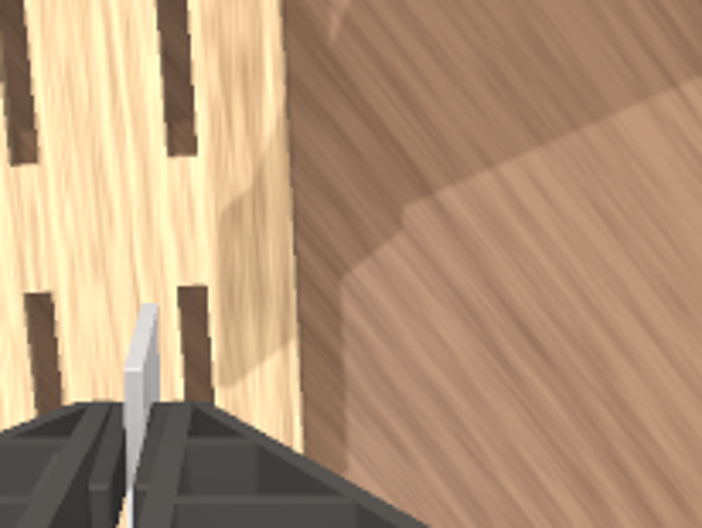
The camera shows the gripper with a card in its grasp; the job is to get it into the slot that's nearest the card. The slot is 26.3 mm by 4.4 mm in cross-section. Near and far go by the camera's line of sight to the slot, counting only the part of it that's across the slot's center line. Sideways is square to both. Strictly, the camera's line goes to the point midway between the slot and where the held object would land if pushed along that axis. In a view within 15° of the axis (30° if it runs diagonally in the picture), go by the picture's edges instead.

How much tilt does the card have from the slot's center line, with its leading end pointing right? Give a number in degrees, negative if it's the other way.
-5

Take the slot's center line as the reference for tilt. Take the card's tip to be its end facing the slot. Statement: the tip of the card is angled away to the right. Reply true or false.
false

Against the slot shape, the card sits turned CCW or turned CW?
CW

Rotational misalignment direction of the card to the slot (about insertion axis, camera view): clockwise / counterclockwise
clockwise
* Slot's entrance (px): [198, 375]
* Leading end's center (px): [152, 391]
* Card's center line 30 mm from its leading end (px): [136, 466]
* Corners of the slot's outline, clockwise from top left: [176, 286], [206, 284], [218, 461], [189, 462]
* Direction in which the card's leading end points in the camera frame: [0.00, -0.31, 0.95]
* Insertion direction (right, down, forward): [0.09, -0.28, 0.96]
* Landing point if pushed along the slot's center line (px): [169, 361]
